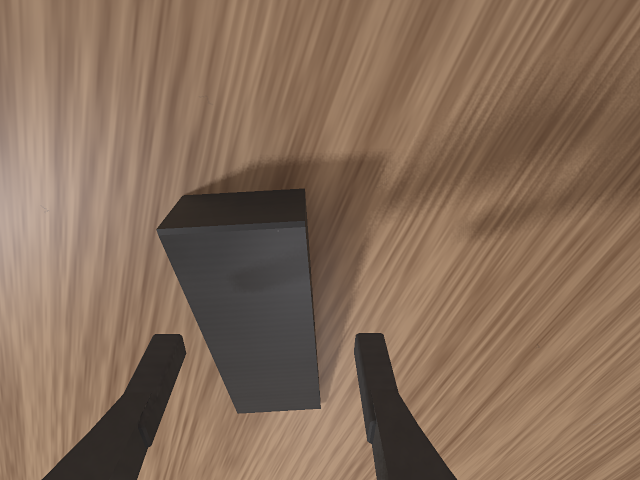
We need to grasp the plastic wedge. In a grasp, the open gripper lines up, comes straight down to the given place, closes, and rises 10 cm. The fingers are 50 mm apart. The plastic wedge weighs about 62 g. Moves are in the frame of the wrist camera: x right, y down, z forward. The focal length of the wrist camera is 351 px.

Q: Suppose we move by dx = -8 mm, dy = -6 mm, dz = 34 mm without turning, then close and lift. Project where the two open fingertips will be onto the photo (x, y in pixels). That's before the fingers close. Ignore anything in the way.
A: [199, 302] and [326, 302]

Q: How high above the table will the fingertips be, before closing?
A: 5 mm

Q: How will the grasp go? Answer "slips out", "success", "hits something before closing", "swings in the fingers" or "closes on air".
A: success
